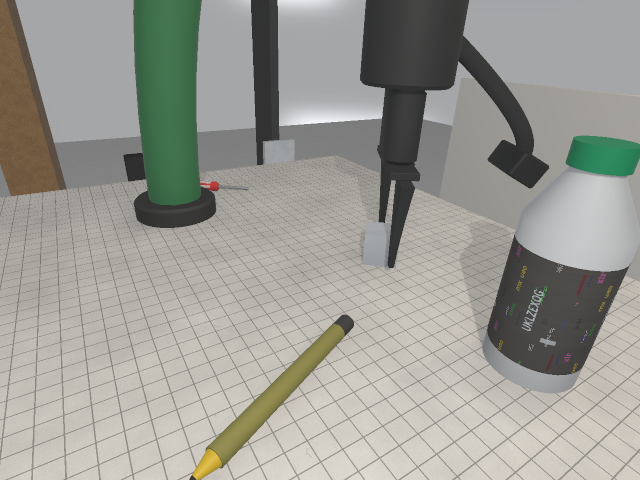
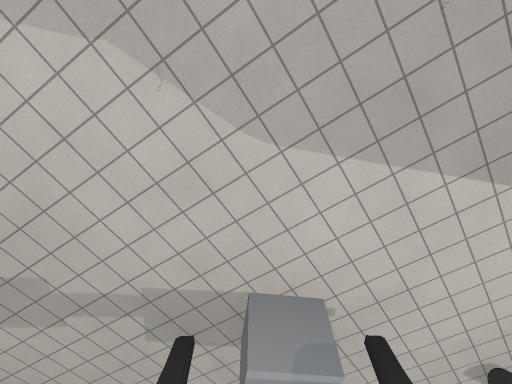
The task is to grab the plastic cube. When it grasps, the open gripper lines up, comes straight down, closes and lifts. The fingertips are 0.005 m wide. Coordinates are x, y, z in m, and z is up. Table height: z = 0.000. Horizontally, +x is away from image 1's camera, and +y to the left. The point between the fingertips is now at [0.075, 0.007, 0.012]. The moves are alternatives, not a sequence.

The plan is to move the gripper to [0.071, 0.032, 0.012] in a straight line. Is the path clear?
Yes.

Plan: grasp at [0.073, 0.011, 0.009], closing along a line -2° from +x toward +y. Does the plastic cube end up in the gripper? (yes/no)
yes

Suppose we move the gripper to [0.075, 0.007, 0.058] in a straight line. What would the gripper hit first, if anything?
Nothing

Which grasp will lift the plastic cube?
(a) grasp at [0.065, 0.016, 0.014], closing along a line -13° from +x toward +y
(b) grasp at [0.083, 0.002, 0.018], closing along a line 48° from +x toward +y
(a)

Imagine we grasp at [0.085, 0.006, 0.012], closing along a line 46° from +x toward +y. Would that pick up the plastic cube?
No.

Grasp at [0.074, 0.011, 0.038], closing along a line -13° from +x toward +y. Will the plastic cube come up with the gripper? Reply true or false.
false

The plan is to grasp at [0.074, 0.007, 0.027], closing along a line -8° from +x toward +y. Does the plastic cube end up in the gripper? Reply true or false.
true

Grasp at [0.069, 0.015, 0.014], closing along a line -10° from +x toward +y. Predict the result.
It's held firmly, and lifts cleanly.

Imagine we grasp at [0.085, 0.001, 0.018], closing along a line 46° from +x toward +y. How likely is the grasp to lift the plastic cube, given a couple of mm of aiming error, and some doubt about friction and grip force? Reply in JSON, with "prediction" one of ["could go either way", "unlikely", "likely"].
{"prediction": "unlikely"}

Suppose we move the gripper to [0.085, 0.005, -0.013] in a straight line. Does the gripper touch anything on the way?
Yes
